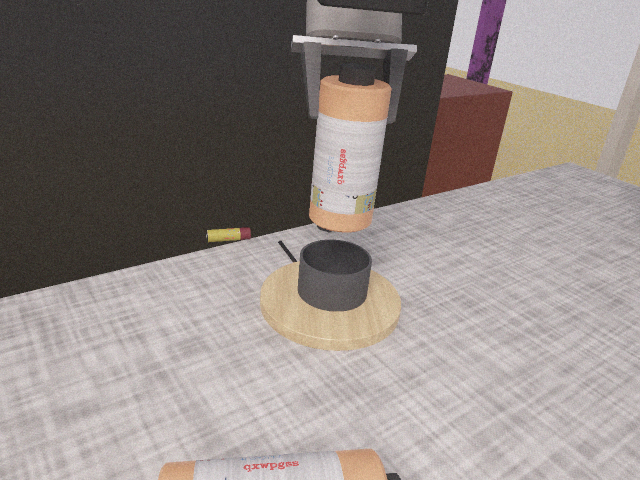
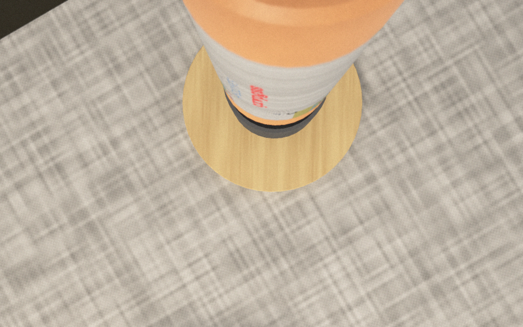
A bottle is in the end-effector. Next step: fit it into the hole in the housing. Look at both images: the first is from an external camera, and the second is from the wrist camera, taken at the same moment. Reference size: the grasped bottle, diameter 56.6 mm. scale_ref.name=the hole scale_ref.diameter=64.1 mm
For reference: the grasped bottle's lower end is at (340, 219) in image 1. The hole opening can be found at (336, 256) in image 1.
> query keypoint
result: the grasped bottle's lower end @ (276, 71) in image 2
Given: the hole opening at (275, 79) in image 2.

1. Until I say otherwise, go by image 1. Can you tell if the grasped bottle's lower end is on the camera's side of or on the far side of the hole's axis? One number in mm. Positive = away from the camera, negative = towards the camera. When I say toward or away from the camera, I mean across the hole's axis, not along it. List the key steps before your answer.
Image 1: bottom at (340, 219), hole at (336, 256)
Image 2: bottom at (276, 71), hole at (275, 79)
Let g be the gap along the axis, d the offset away from image 1's camera, and s the offset to the right in image 1
s ≈ 0.1 mm
In image 1 it looks 34.0 mm out along the axis: 0.87 g + 0.5 d = 34.0
In image 2 it looks 4.2 mm out along the axis: 0.26 g + 0.96 d - 0.06 s = 4.2
Solving: g = 43.3 mm, d = -7.3 mm
=> -7.3
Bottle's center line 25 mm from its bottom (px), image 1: (343, 193)
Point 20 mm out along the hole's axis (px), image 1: (338, 238)
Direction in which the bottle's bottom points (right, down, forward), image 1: [-0.09, 0.88, 0.46]
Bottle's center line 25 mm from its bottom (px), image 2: (278, 54)
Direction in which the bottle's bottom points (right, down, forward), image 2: [0.01, 0.03, 1.00]
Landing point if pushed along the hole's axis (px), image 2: (274, 91)
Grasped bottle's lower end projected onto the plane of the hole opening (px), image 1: (335, 260)
